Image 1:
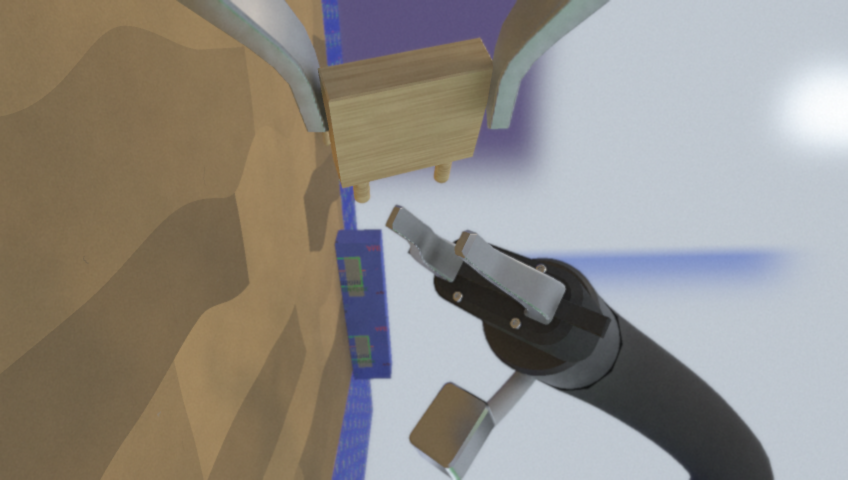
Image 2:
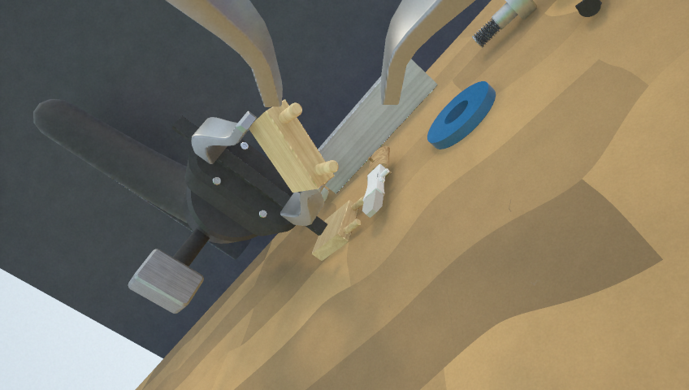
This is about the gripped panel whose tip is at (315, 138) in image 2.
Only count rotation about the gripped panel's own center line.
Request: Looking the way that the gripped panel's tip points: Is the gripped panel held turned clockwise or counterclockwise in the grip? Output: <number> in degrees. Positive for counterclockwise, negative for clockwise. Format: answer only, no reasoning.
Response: 18
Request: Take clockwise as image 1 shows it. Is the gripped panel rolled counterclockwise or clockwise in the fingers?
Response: counterclockwise
